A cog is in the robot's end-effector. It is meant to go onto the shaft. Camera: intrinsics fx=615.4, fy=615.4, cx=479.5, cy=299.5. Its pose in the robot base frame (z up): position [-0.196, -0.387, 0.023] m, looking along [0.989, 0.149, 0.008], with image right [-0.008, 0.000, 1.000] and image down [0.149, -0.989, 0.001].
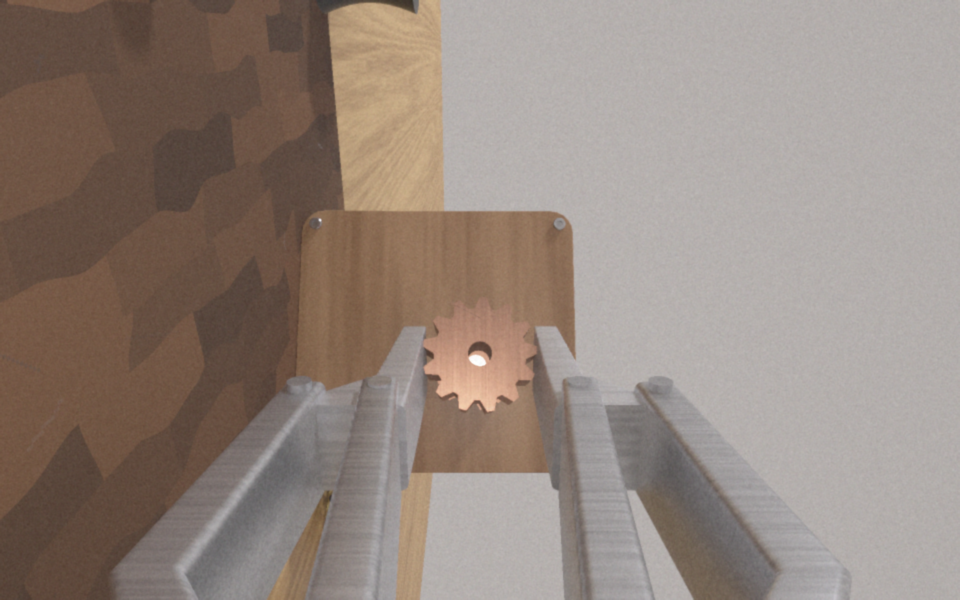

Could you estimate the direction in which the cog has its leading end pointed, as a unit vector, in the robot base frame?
[1.00, -0.08, -0.02]
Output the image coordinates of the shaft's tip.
(475, 365)
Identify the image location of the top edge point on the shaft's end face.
(475, 355)
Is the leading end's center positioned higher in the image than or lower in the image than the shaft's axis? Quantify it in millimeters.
0 mm
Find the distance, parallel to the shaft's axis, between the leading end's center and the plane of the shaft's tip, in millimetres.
Can't tell exactly from nearly end-on: probably 7 to 26 mm. A side view would help.
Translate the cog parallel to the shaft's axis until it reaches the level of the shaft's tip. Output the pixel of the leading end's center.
(478, 363)
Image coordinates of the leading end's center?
(478, 361)
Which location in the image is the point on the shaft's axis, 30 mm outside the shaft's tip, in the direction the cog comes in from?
(475, 359)
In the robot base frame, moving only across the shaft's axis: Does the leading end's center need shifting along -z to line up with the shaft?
Yes
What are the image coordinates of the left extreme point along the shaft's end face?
(465, 365)
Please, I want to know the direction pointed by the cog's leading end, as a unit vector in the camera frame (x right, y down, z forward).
[-0.03, 0.22, 0.97]
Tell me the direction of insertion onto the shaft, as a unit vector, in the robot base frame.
[1.00, 0.00, 0.00]
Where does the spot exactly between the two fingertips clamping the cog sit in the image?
(479, 359)
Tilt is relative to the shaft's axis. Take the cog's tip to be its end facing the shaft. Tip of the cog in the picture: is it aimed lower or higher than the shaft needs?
lower
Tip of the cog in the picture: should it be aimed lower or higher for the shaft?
higher
